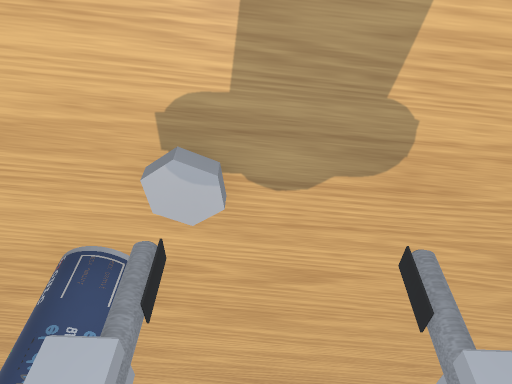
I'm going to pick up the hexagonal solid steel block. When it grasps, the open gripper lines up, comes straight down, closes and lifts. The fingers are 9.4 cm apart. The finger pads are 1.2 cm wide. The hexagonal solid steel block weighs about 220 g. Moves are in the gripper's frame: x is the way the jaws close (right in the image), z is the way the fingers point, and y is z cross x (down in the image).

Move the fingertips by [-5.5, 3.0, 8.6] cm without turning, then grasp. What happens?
It's held firmly, and lifts cleanly.

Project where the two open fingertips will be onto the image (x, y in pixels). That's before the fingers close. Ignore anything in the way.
[113, 171] and [263, 175]

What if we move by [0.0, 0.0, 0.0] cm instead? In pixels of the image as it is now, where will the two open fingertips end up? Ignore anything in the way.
[164, 247] and [402, 255]

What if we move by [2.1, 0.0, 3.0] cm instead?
[225, 199] and [431, 206]

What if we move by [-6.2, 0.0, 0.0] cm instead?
[9, 243] and [245, 250]

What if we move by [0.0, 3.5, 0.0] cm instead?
[175, 299] and [380, 305]
